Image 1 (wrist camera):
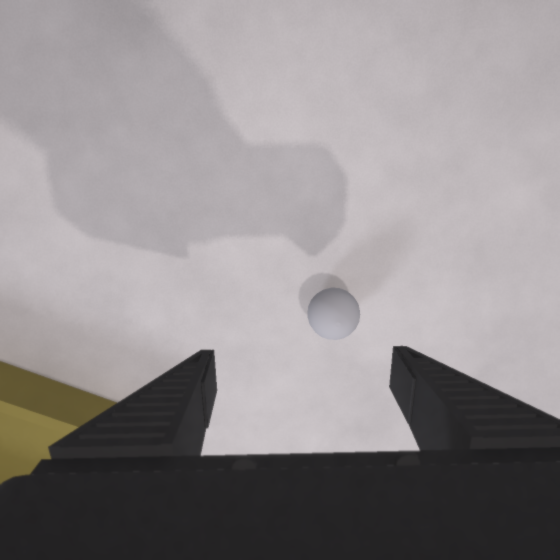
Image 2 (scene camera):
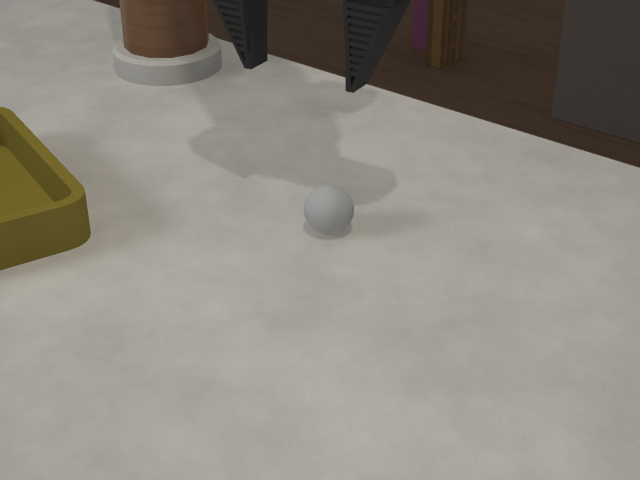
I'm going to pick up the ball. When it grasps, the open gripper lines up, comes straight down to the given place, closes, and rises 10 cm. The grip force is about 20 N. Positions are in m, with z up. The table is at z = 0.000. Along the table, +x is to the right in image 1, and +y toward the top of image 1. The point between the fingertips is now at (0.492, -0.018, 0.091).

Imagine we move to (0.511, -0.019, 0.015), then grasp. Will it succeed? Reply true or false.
true

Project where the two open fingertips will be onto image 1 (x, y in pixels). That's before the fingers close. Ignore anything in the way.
(271, 298) and (384, 296)

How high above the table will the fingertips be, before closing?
0.015 m
